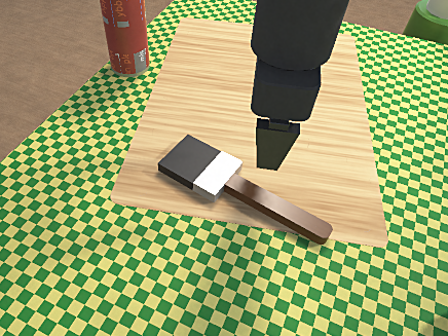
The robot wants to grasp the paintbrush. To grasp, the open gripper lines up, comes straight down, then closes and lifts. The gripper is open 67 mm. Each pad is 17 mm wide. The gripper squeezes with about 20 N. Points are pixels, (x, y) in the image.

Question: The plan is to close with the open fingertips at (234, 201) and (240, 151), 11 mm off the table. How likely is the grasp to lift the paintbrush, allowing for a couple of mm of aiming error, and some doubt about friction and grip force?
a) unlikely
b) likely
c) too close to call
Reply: c
